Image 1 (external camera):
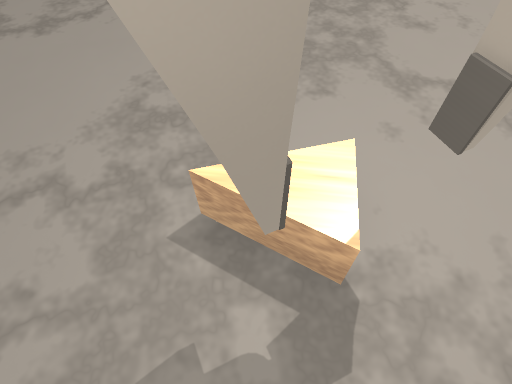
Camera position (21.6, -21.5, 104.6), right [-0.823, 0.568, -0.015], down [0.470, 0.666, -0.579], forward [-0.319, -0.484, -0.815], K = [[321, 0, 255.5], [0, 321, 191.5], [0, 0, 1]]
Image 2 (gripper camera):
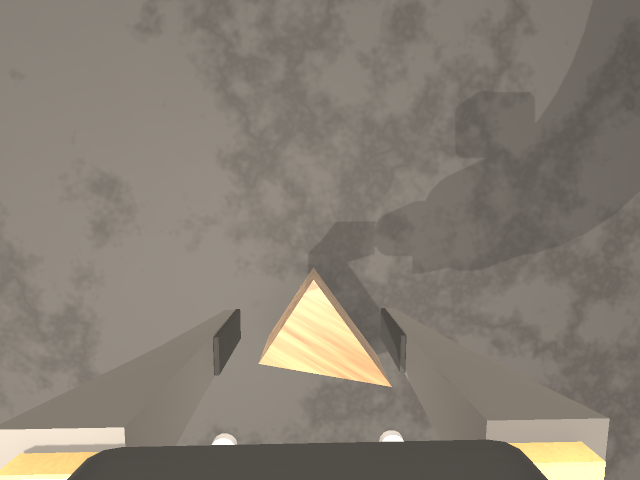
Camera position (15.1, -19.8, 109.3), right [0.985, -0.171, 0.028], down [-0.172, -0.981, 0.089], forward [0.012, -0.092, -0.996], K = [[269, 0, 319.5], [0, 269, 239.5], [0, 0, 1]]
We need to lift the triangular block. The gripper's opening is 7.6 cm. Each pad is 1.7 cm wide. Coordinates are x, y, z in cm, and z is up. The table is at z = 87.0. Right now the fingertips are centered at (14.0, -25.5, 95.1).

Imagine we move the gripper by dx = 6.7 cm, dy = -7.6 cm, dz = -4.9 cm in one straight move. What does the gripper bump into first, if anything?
The triangular block

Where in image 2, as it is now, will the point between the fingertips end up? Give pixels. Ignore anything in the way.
(415, 377)

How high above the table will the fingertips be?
3.2 cm

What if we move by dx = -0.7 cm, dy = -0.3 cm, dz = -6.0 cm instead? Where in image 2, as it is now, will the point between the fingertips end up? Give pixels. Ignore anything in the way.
(303, 297)

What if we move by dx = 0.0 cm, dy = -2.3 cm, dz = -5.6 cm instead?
(316, 323)

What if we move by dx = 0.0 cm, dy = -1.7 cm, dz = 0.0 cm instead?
(316, 352)

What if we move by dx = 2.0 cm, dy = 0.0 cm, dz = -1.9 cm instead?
(343, 305)

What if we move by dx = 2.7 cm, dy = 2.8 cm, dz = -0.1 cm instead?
(352, 265)

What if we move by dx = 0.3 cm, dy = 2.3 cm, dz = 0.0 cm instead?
(309, 281)

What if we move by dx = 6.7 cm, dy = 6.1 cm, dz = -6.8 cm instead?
(382, 199)

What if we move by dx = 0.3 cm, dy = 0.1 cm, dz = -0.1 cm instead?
(316, 318)
